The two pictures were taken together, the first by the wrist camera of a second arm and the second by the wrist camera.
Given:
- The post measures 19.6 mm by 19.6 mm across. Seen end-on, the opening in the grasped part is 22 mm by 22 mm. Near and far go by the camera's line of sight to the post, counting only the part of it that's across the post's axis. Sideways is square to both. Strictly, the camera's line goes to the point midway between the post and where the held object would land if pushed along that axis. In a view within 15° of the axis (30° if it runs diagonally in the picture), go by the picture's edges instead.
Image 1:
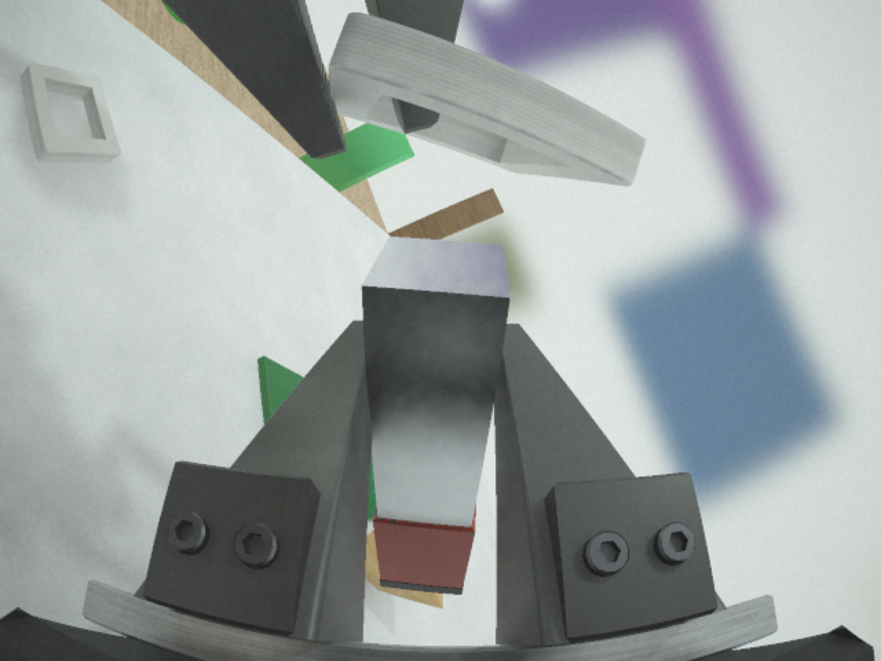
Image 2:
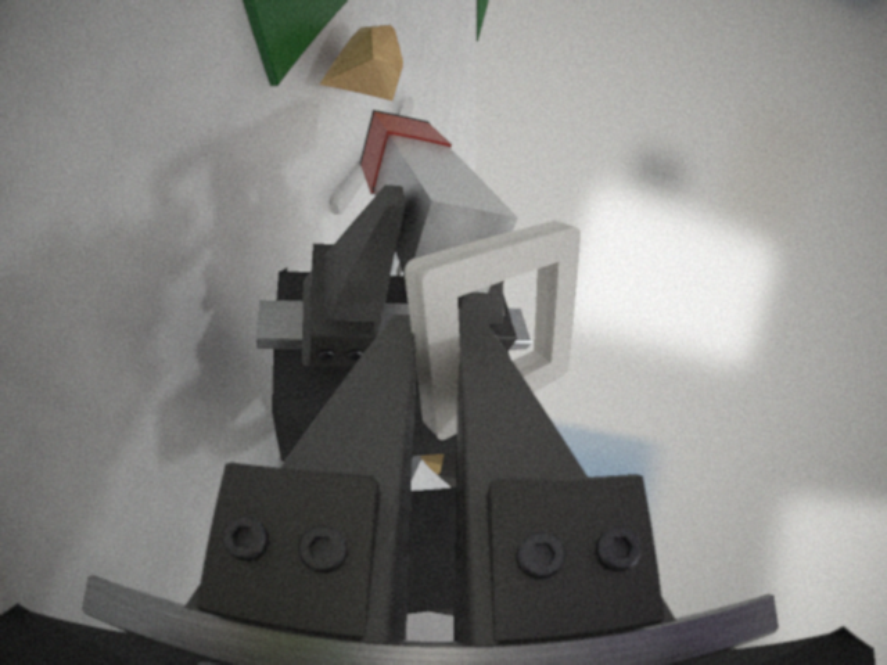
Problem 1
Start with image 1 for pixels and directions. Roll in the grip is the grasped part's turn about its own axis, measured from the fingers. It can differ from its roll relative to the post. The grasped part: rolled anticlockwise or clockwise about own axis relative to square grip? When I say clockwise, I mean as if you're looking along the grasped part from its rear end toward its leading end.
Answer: Anticlockwise

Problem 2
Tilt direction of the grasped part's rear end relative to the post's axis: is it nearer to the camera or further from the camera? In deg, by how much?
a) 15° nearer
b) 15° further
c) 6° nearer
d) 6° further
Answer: b

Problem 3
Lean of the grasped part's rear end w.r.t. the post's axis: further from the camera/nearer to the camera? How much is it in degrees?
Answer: 15° further

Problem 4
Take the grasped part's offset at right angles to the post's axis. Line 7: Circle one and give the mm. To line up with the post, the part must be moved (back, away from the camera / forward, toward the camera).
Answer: Back, away from the camera, 4.0 mm

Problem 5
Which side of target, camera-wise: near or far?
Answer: Near.

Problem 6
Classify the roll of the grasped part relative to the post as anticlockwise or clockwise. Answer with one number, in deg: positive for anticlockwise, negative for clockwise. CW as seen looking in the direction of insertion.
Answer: 17

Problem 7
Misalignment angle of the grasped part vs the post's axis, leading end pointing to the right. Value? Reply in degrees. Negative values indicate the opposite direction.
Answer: -15
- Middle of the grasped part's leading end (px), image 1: (455, 135)
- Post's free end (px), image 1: (441, 262)
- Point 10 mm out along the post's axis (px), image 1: (445, 197)
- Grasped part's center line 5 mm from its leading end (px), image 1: (467, 99)
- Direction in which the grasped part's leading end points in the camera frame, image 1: [-0.30, 0.91, 0.29]
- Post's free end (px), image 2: (462, 250)
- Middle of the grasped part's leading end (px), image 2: (492, 321)
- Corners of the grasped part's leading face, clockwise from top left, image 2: (402, 261), (559, 218), (550, 362), (423, 425)
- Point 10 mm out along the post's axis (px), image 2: (477, 275)
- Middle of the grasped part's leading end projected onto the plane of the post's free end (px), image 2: (461, 266)
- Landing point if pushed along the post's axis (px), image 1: (446, 273)
